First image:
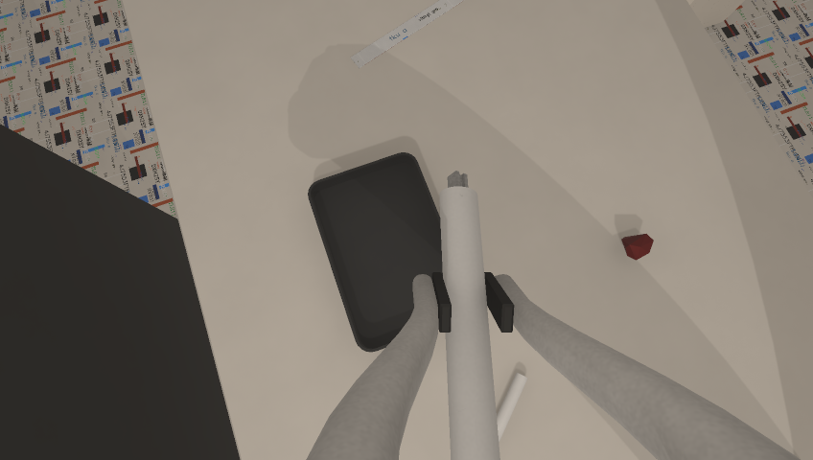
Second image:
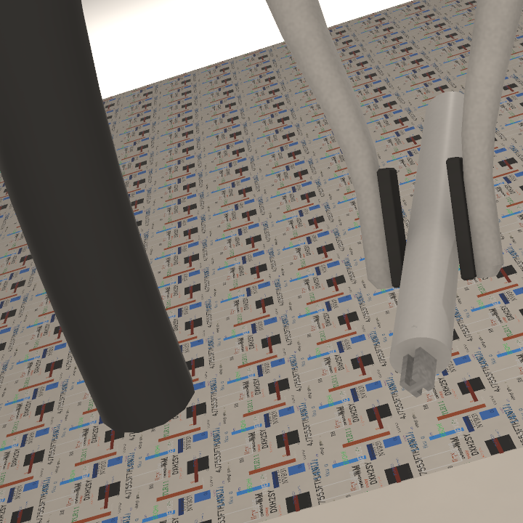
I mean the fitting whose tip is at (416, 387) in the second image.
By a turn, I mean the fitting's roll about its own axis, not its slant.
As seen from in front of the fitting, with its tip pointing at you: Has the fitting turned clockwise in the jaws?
no
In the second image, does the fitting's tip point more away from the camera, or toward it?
toward
